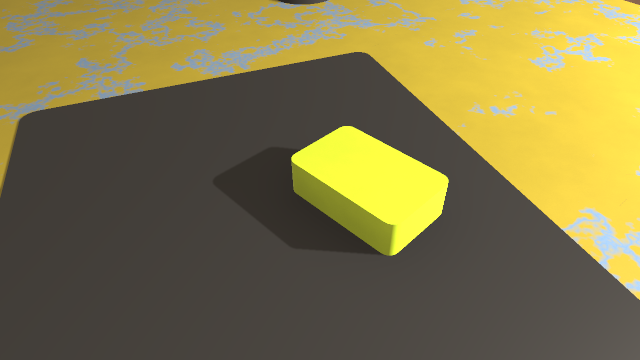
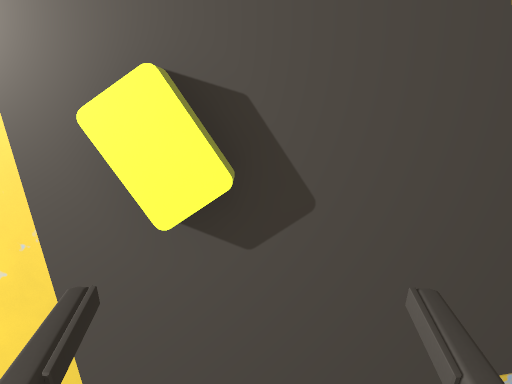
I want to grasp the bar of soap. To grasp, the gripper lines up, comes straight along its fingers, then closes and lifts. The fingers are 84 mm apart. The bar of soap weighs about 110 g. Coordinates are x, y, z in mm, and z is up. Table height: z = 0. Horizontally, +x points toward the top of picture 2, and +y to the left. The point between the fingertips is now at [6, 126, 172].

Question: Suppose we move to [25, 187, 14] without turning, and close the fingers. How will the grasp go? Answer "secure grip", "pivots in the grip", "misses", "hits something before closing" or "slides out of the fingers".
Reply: hits something before closing
